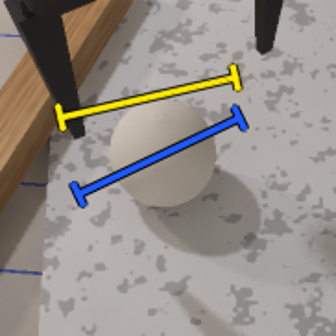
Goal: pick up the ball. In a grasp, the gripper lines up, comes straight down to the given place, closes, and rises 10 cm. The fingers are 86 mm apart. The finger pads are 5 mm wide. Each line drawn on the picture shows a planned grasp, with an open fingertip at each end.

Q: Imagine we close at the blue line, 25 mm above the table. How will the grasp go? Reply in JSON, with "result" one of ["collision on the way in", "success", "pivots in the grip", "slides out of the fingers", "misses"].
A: {"result": "success"}
